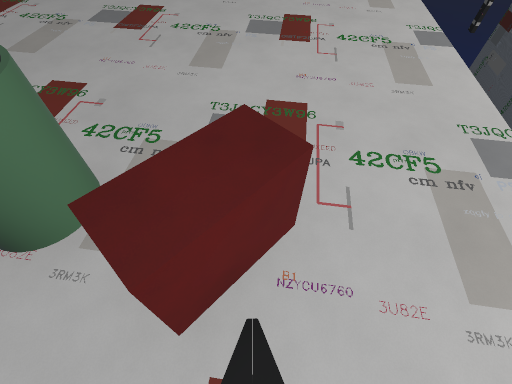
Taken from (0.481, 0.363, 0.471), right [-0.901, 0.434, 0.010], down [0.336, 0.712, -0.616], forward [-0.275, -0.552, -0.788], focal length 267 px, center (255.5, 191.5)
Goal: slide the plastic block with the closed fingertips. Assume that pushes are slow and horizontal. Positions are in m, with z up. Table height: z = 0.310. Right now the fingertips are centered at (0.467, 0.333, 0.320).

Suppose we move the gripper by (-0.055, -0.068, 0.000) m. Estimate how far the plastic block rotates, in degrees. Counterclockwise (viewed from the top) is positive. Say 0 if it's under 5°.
17

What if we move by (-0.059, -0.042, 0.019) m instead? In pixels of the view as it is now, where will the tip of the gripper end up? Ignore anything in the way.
(309, 202)
